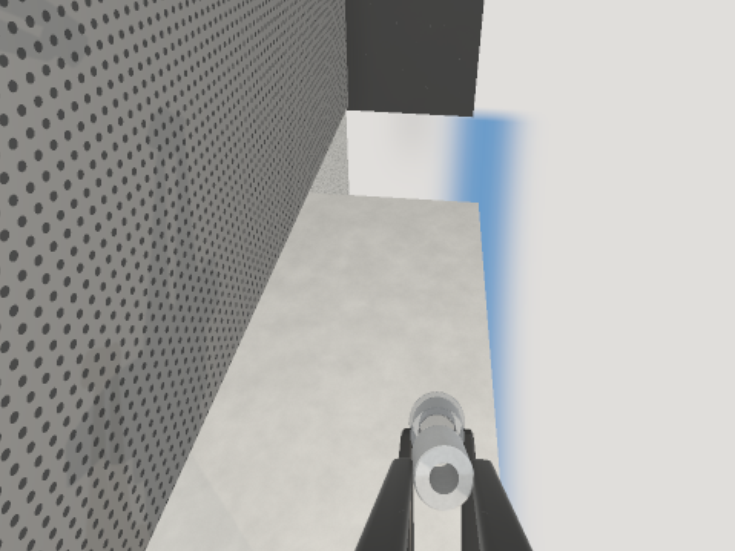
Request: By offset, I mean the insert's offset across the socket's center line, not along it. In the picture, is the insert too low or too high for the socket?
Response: It's too high in the picture.
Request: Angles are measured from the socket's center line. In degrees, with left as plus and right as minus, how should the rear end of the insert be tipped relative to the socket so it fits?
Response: +4°
